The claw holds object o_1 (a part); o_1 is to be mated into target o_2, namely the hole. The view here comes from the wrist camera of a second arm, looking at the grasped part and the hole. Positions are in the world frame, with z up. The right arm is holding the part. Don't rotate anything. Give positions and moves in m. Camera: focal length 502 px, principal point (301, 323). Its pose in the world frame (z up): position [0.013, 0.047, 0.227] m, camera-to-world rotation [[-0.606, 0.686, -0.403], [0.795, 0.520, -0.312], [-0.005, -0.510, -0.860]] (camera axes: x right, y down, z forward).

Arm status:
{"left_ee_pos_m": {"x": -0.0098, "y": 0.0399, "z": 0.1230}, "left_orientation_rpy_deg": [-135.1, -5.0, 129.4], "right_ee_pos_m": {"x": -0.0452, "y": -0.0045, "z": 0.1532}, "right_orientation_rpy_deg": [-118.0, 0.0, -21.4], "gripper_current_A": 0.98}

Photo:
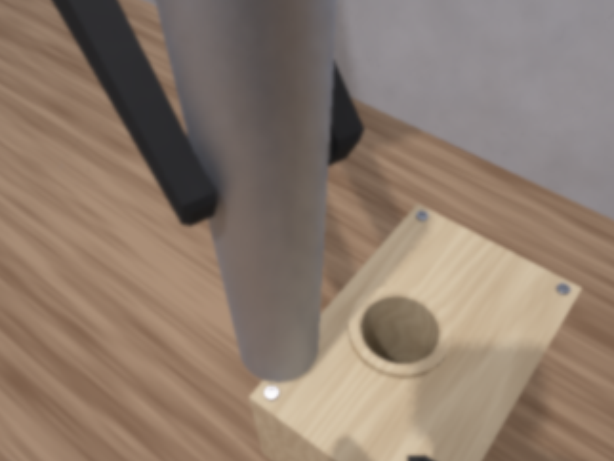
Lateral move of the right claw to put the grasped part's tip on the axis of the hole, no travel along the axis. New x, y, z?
{"x": -0.0778, "y": 0.0250, "z": 0.1532}
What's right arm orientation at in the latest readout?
[-118.0, 0.0, -21.4]
